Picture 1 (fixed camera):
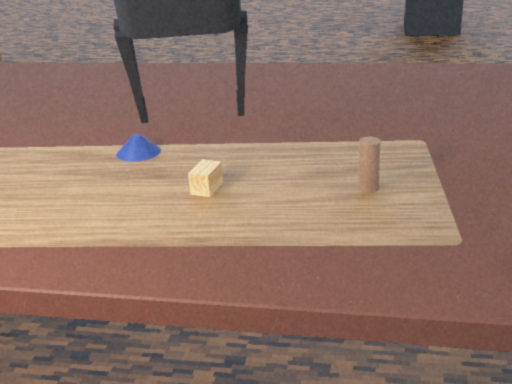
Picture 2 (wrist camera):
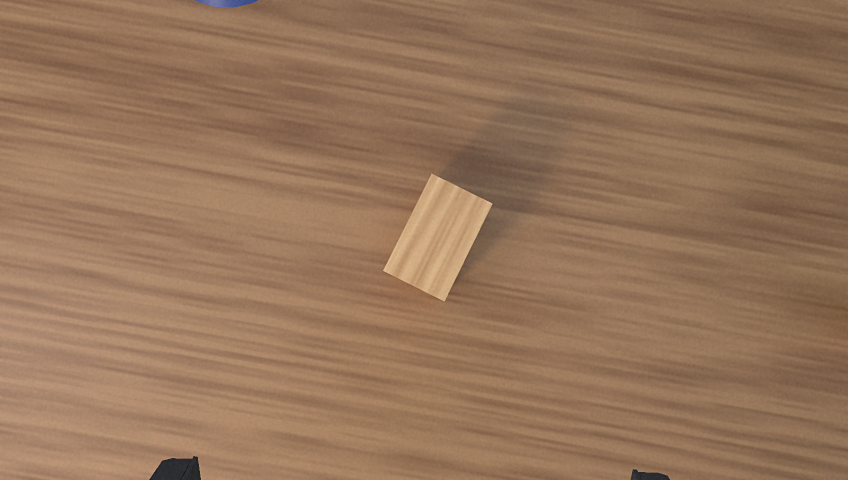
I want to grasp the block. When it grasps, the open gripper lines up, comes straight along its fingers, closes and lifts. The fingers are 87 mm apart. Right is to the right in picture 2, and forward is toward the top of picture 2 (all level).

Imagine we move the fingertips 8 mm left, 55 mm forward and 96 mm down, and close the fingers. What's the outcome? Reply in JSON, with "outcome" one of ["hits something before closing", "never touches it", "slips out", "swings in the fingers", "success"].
{"outcome": "success"}
